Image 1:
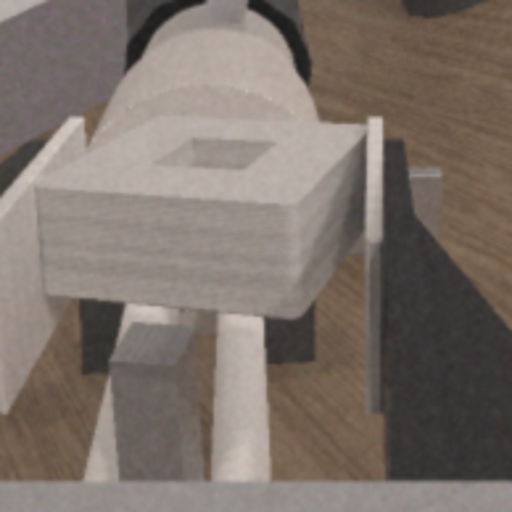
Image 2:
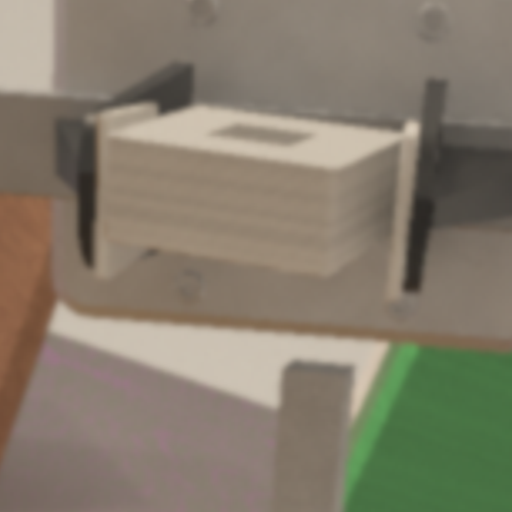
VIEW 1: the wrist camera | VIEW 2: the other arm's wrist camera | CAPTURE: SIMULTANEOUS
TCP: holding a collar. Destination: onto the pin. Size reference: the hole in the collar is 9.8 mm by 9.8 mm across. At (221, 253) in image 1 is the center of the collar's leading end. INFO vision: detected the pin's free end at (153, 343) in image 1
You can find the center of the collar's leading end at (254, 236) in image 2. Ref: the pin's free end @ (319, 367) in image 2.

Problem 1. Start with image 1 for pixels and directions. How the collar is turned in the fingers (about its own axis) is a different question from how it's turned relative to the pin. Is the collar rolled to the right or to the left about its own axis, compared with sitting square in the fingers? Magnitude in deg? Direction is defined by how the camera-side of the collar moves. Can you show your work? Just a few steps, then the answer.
Across its leading end, its midline runs from (108, 243) to (342, 263)
Square in the fingers, that would run from (96, 256) to (347, 250)
So it's rolled about 15° to the left
Answer: Left, 15°

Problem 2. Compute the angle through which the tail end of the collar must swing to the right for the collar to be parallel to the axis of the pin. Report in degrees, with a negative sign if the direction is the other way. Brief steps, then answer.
Leading end at (221, 253)
10 mm back along its center line: (216, 160)
If it were straight, that would be at (217, 164)
The difference has a component of 0.4 px to the left
At about 10.03 px/mm, that's 0.4 / 10.03 = 0.0 mm
Its tail end leans asin(0.0 / 10) = 0° that way
Answer: 0

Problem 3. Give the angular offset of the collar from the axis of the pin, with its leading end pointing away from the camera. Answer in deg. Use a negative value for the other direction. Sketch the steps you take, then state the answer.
If it were straight, the collar would be seen about 61° from end-on
It's seen about 68° from end-on
Its tail end leans 68 - 61 = 7° further from the camera, so its leading end points nearer to the camera
Answer: -7

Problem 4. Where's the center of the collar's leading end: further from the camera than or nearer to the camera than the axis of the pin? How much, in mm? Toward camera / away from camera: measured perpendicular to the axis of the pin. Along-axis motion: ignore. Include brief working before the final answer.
Image 1: leading end at (221, 253), pin at (153, 343)
Image 2: leading end at (254, 236), pin at (319, 367)
Let g be the gap along the axis, d the offset away from image 1's camera, and s the offset to the right in image 1
s ≈ 7.7 mm
In image 1 it looks 8.0 mm out along the axis: 0.83 g + 0.56 d - 0.02 s = 8.0
In image 2 it looks 13.7 mm out along the axis: 0.99 g - 0.17 d - 0.03 s = 13.7
Solving: g = 13.2 mm, d = -5.0 mm
Answer: Nearer, 5.0 mm

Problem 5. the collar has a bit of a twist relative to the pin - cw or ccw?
cw

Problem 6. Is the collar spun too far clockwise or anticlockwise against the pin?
clockwise
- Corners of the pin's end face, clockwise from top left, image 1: (132, 321), (195, 326), (175, 365), (108, 360)
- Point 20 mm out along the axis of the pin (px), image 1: (141, 178)
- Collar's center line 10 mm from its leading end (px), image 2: (262, 142)
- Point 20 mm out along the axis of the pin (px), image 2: (334, 179)
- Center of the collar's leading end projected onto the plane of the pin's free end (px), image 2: (247, 356)
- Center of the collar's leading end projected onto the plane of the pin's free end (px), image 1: (226, 362)

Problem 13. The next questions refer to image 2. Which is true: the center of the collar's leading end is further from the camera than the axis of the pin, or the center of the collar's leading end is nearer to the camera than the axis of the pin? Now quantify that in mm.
Further, 4.1 mm

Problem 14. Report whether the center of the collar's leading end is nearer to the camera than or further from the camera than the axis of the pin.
Further

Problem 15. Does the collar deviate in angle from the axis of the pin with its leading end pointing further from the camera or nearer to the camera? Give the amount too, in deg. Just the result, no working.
Further, 7°
